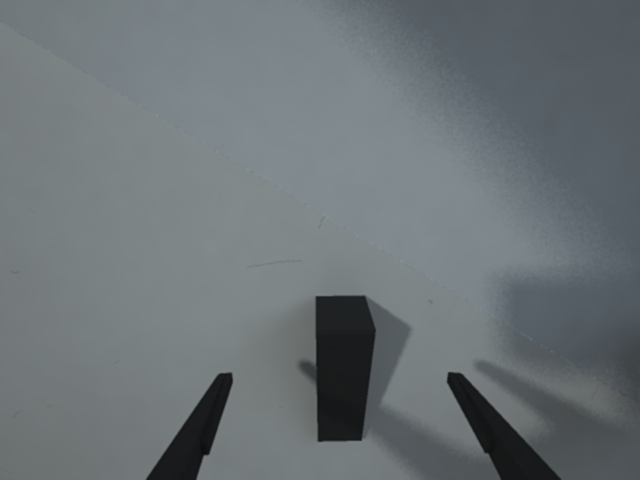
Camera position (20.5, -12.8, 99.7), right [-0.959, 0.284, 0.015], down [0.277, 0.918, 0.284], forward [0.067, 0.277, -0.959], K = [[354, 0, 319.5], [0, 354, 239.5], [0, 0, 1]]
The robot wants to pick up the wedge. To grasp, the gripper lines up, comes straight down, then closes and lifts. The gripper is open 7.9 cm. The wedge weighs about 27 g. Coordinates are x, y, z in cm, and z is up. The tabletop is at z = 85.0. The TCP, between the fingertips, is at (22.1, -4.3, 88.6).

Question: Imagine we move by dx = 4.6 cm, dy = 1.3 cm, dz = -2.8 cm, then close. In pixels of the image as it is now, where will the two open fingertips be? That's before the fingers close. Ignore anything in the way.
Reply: (162, 386) and (333, 385)

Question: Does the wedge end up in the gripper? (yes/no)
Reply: no

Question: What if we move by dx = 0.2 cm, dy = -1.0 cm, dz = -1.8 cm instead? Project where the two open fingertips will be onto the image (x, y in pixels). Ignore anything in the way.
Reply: (228, 331) and (421, 331)

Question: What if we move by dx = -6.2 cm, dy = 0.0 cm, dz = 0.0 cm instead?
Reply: (397, 333) and (616, 333)

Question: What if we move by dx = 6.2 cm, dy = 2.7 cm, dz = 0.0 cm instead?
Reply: (111, 469) and (309, 468)

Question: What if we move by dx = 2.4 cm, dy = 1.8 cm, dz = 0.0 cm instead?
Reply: (192, 430) and (395, 429)

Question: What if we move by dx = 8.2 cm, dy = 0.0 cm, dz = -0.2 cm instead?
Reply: (35, 426) and (239, 425)

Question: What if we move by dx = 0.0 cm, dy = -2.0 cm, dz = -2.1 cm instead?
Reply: (227, 304) and (419, 304)
